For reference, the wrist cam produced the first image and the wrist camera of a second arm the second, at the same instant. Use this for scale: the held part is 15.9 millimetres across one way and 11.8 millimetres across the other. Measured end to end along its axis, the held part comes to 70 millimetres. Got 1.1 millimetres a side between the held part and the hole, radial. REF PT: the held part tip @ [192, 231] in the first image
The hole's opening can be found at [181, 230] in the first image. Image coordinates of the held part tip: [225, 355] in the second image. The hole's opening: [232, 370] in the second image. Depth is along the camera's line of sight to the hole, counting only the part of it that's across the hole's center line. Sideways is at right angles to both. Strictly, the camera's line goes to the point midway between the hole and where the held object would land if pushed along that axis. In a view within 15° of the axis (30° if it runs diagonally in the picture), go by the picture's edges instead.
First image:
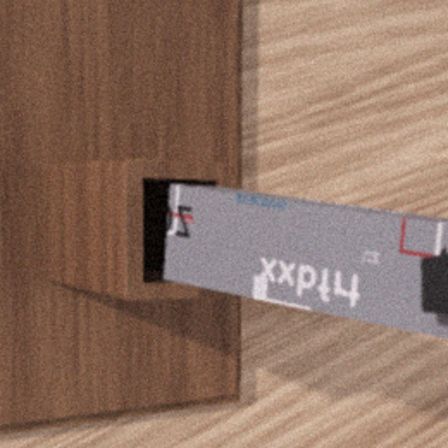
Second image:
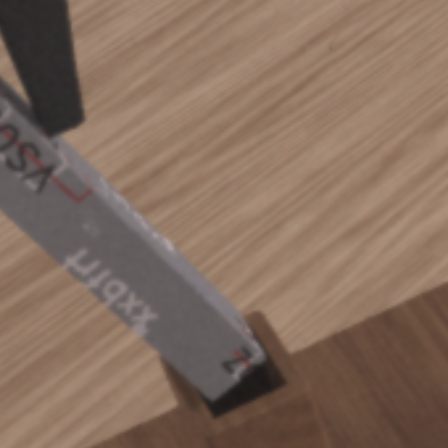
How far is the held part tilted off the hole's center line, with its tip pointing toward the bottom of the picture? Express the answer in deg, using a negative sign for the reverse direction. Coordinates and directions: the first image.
-4
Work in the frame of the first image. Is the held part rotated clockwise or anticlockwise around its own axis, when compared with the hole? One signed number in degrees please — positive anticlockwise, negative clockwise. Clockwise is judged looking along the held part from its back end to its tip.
-1
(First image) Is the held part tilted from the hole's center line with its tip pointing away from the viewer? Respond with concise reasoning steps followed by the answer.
If it were straight, the held part would be seen about 26° from end-on
It's seen about 46° from end-on
Its back end leans 46 - 26 = 20° away from the viewer, so its tip points toward the viewer
Answer: no
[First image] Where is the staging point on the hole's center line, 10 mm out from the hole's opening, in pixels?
[207, 233]
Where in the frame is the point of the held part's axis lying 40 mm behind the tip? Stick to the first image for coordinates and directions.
[386, 265]
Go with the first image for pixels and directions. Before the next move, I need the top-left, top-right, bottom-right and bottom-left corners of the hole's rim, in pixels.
[142, 177], [218, 180], [218, 280], [142, 283]
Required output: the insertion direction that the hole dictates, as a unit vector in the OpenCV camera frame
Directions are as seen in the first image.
[-0.66, -0.08, 0.75]
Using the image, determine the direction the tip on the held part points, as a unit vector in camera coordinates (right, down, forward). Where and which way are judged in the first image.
[-0.87, -0.15, 0.47]
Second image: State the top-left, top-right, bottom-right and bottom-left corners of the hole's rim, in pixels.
[178, 356], [250, 324], [288, 384], [213, 419]
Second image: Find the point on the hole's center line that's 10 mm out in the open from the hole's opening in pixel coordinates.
[217, 330]
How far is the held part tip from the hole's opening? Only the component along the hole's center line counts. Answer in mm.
4.0 mm
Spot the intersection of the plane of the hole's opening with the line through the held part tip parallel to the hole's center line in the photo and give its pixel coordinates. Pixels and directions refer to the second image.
[231, 370]
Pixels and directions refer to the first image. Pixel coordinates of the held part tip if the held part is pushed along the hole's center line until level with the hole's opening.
[182, 230]
